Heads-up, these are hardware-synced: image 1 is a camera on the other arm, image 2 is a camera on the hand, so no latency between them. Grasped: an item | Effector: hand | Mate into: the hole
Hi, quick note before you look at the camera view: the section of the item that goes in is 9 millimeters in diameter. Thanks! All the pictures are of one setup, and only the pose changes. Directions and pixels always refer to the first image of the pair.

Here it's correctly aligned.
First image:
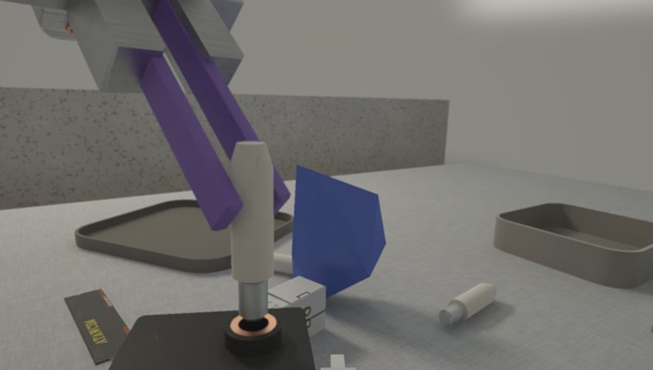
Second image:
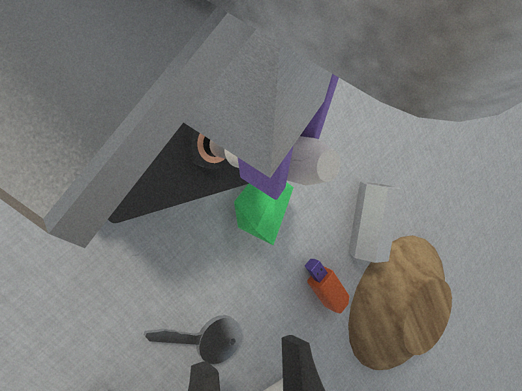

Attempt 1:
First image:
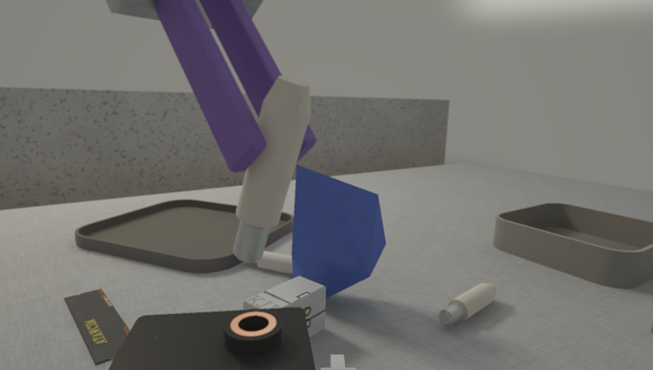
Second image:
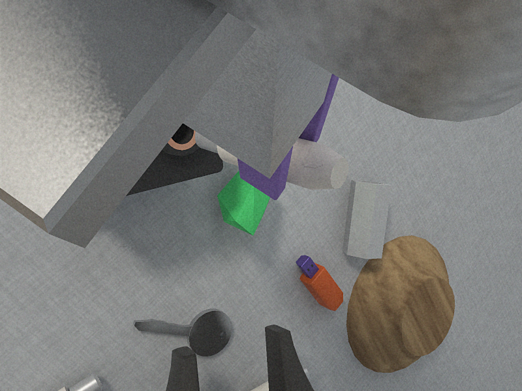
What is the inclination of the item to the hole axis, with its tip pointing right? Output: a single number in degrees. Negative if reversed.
-14
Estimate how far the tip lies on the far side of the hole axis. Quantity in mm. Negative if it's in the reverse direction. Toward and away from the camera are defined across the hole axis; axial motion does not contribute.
-0.2
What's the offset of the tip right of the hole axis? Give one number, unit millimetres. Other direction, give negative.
-1.7
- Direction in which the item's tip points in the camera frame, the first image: [-0.29, 0.89, 0.36]
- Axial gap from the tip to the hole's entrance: 22.4 mm

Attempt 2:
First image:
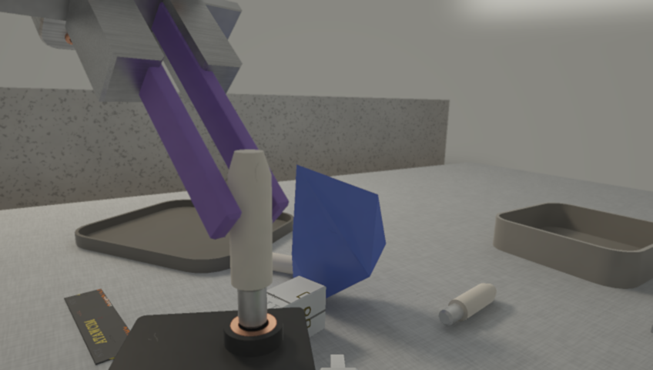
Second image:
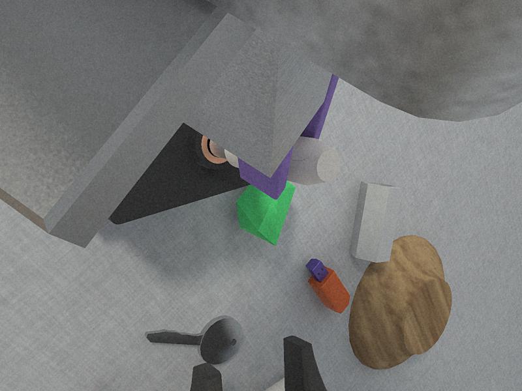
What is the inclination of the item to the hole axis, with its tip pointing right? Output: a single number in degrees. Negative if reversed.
0
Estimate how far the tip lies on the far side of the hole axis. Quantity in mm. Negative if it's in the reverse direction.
-0.1
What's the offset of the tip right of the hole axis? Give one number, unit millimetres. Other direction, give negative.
-0.2
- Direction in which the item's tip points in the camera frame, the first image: [-0.02, 0.98, 0.20]
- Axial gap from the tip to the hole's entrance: 0.2 mm

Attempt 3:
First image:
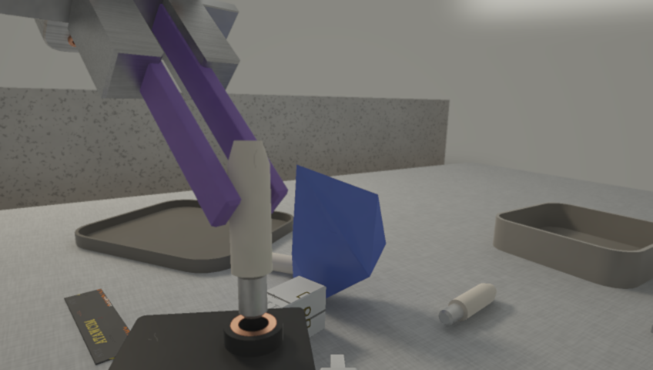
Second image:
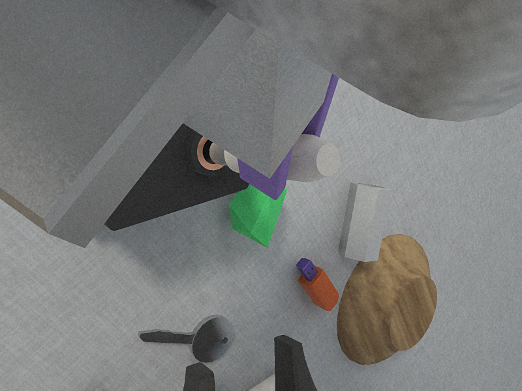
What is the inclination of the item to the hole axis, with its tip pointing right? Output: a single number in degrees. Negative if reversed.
1
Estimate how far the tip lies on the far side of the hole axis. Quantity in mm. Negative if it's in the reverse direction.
0.1
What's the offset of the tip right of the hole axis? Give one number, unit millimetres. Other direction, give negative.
-0.1
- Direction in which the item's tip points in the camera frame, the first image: [0.01, 0.99, 0.10]
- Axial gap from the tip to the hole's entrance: 3.0 mm
